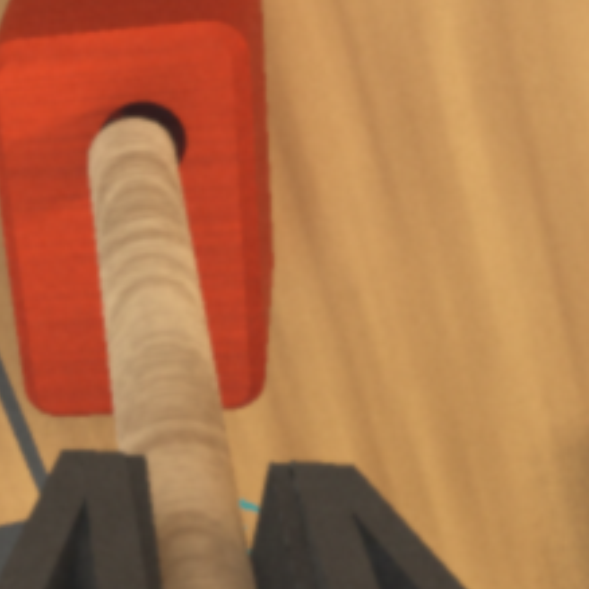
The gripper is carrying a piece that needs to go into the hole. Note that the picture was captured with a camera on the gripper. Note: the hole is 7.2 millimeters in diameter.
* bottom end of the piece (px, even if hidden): (130, 155)
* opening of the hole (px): (142, 142)
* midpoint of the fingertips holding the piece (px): (186, 568)
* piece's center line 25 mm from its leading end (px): (153, 311)
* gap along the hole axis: 3 mm
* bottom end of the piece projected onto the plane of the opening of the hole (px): (133, 141)
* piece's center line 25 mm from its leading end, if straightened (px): (98, 305)
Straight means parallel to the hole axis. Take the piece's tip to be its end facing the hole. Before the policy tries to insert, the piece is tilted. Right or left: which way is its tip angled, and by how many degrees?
Left, 9 degrees
